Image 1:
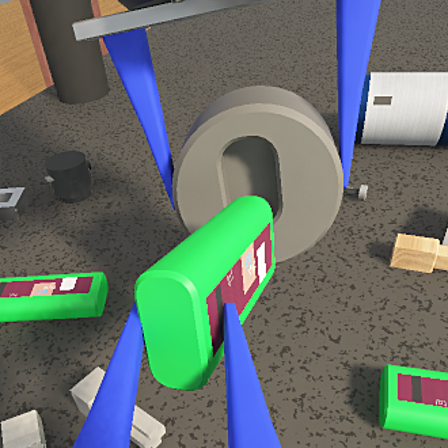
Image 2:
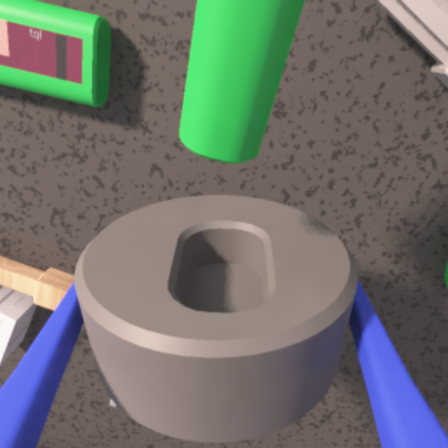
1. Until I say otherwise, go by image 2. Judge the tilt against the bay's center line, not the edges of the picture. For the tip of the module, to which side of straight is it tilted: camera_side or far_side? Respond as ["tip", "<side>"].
["tip", "far_side"]
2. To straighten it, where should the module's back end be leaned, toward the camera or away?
It should be leaned away from the camera.
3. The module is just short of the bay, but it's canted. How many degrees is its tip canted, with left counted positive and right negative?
+12°
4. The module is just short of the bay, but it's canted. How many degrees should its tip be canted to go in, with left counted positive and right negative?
-12°
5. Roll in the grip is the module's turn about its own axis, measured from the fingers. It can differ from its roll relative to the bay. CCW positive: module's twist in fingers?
+8°
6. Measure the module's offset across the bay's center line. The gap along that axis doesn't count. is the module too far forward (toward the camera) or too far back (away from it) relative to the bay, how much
too far back, 7.8 mm
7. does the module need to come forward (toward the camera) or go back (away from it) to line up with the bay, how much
forward, 7.8 mm
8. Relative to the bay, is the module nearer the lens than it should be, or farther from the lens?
Farther
